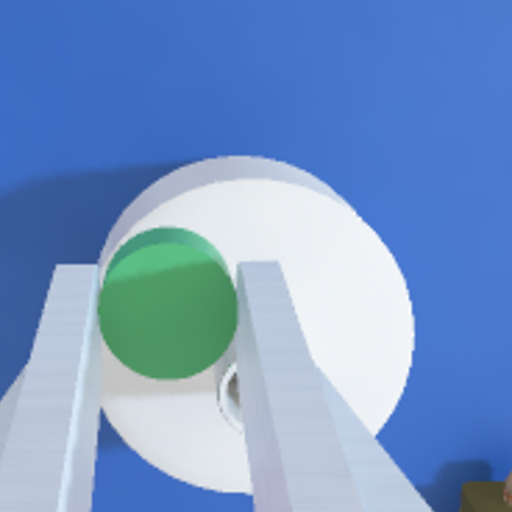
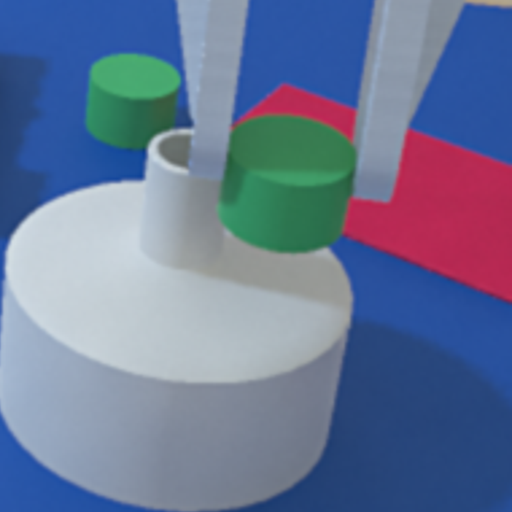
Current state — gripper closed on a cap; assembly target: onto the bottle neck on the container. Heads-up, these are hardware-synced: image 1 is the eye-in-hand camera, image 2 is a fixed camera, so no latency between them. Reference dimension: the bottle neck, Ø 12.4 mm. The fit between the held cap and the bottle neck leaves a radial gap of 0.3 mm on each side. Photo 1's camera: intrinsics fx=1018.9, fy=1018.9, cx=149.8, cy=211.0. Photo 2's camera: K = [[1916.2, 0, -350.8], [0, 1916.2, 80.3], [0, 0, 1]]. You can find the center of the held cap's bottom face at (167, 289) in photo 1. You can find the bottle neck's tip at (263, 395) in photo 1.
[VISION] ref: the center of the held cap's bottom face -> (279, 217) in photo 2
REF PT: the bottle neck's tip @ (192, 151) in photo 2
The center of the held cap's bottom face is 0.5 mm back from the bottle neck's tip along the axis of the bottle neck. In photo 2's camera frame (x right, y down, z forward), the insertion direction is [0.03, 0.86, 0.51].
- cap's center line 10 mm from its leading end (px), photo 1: (168, 309)
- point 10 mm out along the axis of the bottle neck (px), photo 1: (271, 425)
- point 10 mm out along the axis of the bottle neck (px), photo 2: (200, 93)
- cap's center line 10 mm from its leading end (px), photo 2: (289, 158)
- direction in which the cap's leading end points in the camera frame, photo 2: [0.04, 0.84, 0.54]
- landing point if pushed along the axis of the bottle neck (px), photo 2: (279, 220)
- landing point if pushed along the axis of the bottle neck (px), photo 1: (167, 288)

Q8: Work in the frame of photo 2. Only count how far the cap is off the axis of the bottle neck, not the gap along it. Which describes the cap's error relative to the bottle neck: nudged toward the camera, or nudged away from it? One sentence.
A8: It's nudged toward the camera.

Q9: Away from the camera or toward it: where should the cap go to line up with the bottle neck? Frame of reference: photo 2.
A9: Away from it
